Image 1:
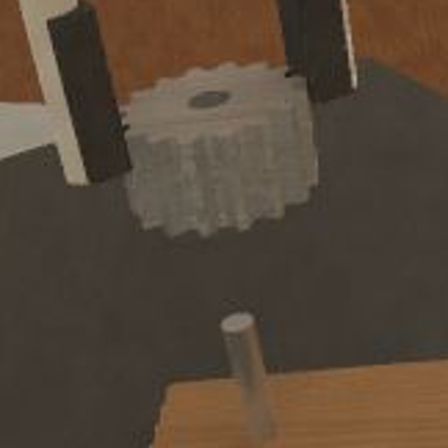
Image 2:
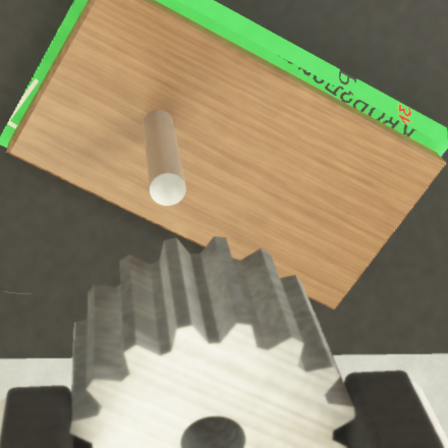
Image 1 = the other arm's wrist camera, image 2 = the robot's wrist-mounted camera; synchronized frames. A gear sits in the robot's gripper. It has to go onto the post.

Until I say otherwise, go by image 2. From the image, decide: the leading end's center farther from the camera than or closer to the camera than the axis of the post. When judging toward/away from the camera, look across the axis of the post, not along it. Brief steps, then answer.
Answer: Image 2: leading end at [195, 340], post at [167, 189]
Image 1: leading end at [225, 188], post at [237, 322]
Let g be the gap along the axis, d the offset away from image 2's camera, and s the offset to the right in image 2
s ≈ 0.7 mm
In image 2 it looks 24.6 mm out along the axis: 0.49 g + 0.87 d = 24.6
In image 1 it looks 27.7 mm out along the axis: 0.85 g - 0.48 d + 0.21 s = 27.7
Solving: g = 36.7 mm, d = 7.6 mm
=> Farther
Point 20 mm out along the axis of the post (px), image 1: [220, 246]
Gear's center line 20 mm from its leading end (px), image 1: [209, 101]
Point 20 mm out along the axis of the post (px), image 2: [175, 244]
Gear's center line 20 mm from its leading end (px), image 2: [212, 439]
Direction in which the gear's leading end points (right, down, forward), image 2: [-0.04, -0.34, 0.94]
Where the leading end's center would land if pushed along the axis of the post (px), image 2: [176, 220]
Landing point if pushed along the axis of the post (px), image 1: [256, 333]
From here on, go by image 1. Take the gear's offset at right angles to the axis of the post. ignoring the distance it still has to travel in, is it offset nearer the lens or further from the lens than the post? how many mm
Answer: nearer the lens, 6.6 mm
